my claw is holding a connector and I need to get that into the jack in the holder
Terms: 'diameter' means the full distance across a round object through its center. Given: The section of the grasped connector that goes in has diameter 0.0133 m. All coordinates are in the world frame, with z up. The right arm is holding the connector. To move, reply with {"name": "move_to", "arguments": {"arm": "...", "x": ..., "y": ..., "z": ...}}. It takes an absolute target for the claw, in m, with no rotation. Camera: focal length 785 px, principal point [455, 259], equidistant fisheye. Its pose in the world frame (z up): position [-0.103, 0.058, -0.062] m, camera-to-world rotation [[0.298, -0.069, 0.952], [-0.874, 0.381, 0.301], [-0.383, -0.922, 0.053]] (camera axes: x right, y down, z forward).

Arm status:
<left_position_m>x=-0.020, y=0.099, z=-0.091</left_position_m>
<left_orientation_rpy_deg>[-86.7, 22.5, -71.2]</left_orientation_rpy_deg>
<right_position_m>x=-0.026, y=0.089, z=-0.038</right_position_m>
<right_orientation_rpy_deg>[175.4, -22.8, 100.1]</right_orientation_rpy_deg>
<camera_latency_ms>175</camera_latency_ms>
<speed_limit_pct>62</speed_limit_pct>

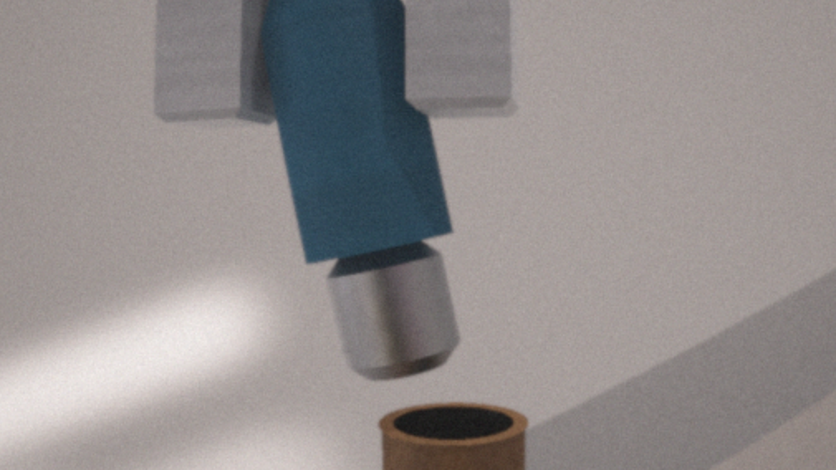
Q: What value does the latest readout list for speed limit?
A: 62%

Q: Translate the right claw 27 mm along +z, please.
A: {"name": "move_to", "arguments": {"arm": "right", "x": -0.026, "y": 0.089, "z": -0.011}}
